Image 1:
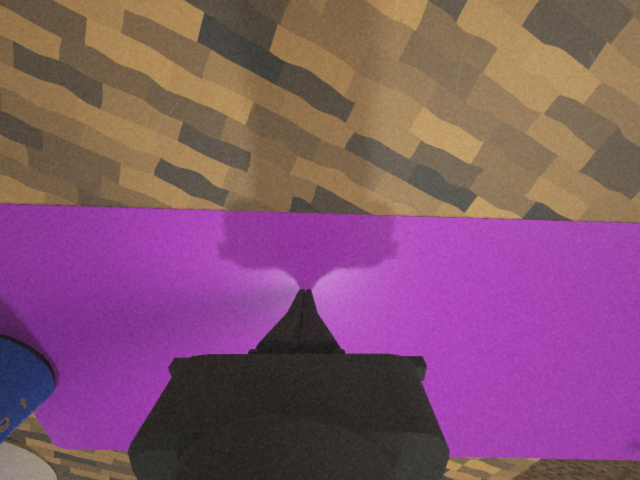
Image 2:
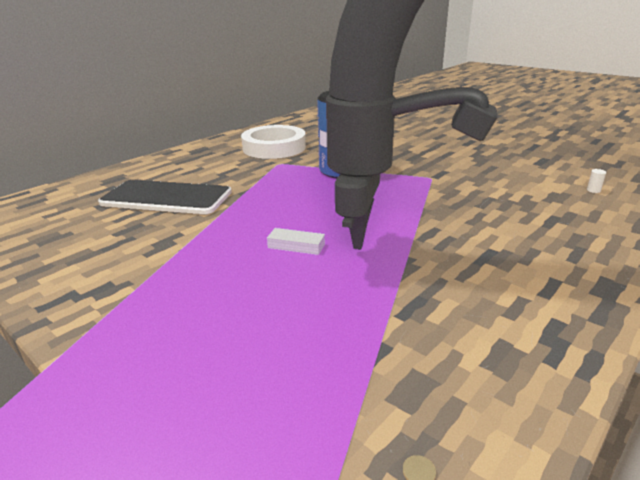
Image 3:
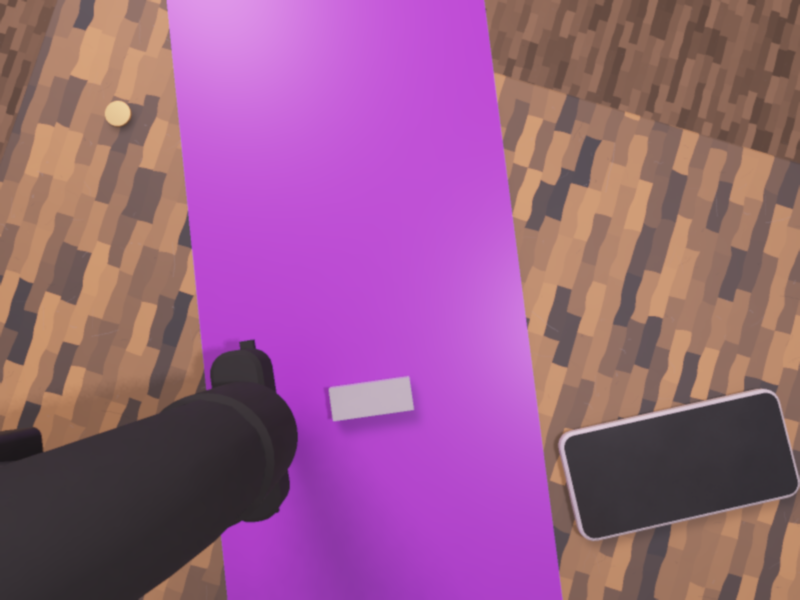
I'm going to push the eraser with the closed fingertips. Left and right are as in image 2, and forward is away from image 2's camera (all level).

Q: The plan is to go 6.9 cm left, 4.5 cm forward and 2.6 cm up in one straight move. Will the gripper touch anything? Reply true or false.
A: false
